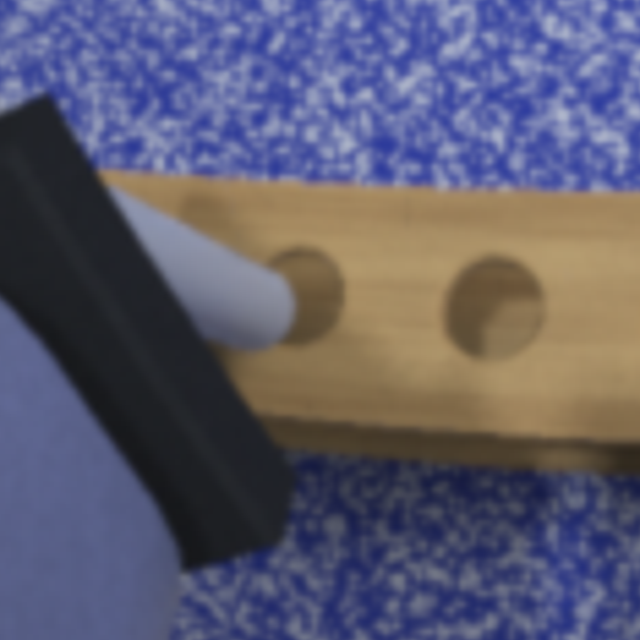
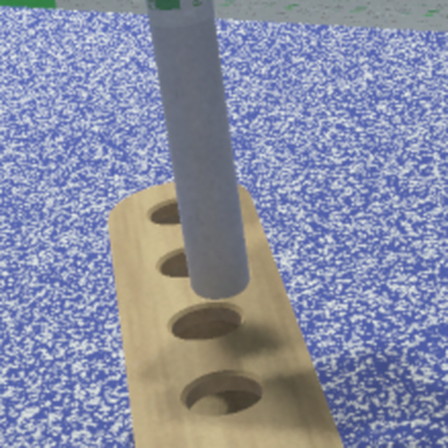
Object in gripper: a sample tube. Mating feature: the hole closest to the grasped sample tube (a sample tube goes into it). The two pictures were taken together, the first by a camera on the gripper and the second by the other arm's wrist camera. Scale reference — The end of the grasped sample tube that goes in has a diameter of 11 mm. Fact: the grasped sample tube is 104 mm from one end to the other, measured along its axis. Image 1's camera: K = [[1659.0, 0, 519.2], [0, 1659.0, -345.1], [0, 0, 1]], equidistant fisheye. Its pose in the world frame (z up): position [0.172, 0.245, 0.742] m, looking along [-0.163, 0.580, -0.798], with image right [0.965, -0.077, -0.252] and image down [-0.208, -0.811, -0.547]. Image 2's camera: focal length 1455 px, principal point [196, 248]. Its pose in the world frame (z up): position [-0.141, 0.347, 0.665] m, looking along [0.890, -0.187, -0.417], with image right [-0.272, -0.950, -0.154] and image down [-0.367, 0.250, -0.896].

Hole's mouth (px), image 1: [292, 296]
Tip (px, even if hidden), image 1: [257, 311]
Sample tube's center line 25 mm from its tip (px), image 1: [164, 267]
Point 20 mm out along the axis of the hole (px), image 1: [230, 260]
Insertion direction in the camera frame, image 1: [0.25, 0.55, 0.80]
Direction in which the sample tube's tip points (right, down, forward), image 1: [0.29, 0.53, 0.80]
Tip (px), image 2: [221, 286]
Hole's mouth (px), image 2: [206, 320]
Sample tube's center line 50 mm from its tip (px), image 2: [182, 23]
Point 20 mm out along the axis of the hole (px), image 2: [189, 222]
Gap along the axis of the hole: 7.1 mm
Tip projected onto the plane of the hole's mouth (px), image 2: [226, 320]
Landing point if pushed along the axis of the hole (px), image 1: [278, 322]

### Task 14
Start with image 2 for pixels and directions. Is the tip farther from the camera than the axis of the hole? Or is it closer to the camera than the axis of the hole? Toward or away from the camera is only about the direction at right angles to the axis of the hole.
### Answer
Closer

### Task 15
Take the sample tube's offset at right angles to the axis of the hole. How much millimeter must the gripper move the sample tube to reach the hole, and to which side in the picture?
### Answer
3.8 mm to the left

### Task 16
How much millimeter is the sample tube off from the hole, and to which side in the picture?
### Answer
3.8 mm to the right
